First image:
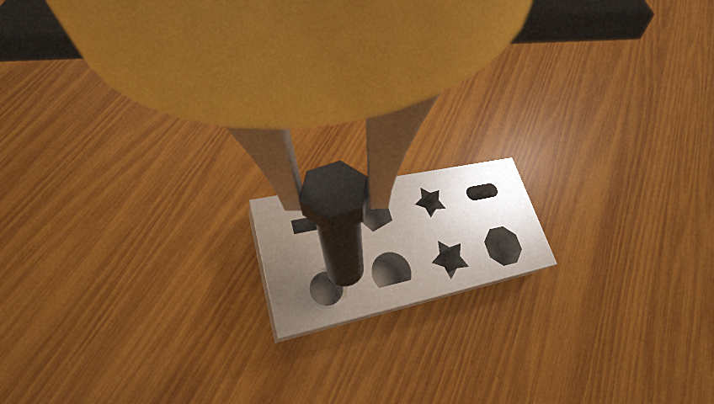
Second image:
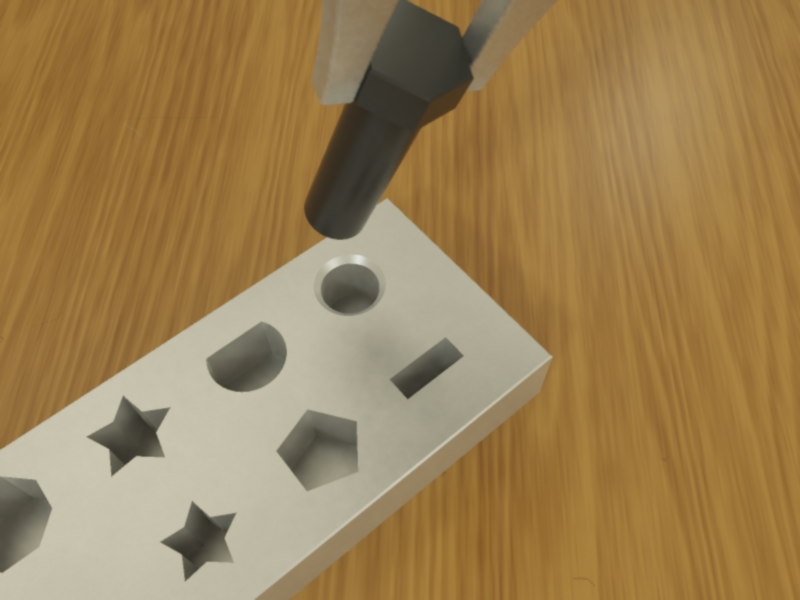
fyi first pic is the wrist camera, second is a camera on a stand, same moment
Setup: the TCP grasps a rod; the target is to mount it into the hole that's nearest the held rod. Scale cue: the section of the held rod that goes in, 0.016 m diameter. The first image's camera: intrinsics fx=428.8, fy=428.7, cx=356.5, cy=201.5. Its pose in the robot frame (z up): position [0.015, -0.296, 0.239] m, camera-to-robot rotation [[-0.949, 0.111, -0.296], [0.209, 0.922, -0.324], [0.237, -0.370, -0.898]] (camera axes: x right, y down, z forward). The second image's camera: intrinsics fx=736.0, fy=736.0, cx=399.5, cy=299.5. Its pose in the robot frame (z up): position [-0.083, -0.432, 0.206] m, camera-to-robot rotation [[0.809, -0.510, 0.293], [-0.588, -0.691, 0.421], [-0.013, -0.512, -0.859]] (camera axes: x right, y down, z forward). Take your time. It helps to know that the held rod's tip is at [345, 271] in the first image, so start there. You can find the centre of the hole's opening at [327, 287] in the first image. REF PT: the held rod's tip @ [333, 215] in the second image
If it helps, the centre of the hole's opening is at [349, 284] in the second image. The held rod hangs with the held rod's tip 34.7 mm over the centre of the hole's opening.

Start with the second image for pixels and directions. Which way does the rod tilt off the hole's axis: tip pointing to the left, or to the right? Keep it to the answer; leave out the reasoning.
Left
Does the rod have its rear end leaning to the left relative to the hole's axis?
No
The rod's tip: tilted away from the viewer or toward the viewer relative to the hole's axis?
Away
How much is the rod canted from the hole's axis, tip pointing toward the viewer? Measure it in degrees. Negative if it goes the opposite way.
-9
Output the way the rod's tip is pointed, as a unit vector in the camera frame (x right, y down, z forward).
[-0.32, 0.40, 0.86]
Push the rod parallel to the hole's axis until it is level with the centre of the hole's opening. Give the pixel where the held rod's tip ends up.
[344, 288]
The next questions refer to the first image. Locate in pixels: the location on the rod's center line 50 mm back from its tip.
[336, 205]
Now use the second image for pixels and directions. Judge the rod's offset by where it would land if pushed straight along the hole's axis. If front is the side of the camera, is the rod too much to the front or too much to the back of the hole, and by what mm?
Too much to the front, 1.1 mm.
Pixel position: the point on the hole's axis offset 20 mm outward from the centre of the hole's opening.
[344, 245]
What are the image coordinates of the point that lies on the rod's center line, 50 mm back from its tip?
[398, 85]
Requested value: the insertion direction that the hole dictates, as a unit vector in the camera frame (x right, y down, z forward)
[0.01, 0.51, 0.86]
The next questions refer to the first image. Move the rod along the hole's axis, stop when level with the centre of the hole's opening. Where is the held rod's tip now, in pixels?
[330, 286]
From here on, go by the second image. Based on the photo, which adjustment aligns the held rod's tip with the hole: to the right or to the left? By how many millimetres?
Right, 1.7 mm
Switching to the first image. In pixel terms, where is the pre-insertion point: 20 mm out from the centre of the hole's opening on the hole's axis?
[334, 279]
